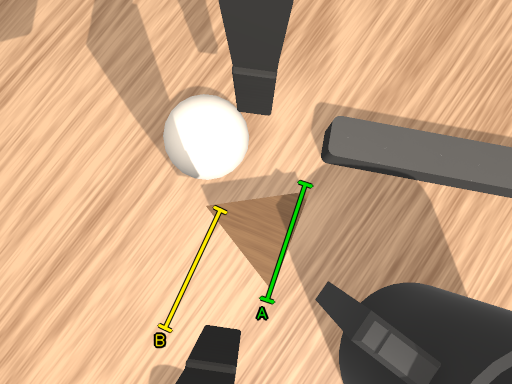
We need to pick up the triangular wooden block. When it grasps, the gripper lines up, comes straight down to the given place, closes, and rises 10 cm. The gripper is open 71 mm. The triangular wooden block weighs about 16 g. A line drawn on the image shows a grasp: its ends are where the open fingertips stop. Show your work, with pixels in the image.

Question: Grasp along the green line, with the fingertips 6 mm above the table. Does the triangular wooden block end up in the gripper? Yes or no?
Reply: Open fingertips: [267, 300] and [305, 184]
Way in: clear.
The fingers overlap it by 12 mm from their tips.
Width at the pads: 57 mm
Once gripped, the pads press on it head-on.
Weight: about 16 g
Center of mass: [262, 228], 16 mm horizontally from the middle of where it's gripped
The pads can hold that.
Answer: Yes
